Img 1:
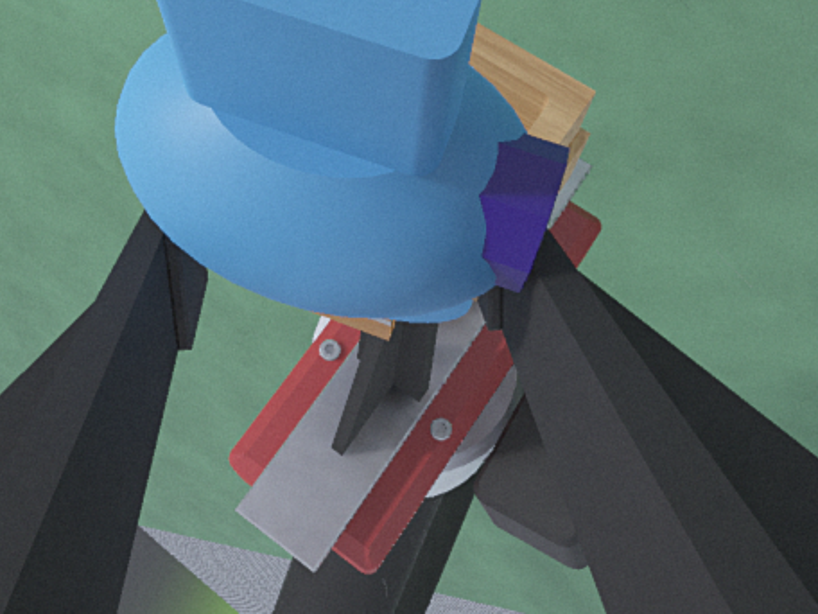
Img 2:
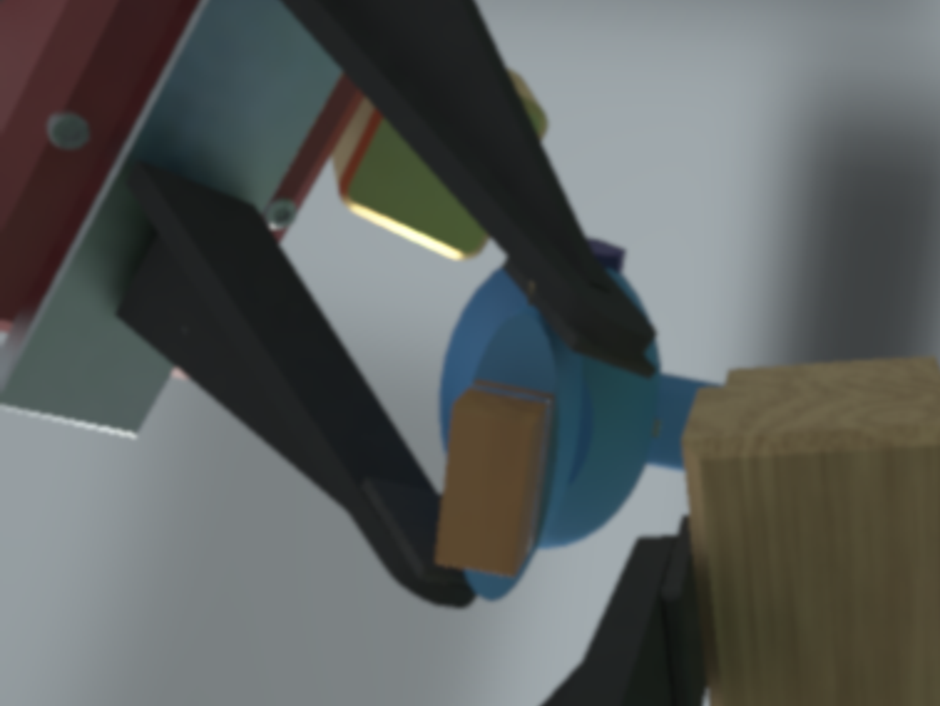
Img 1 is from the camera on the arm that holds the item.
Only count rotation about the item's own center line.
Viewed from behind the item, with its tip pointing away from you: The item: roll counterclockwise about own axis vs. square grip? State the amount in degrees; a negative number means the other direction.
-25

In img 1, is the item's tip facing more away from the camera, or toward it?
away

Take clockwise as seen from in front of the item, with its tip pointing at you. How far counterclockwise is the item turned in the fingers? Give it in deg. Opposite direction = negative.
25

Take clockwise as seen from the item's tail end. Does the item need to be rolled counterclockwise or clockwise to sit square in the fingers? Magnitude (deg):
25° counterclockwise
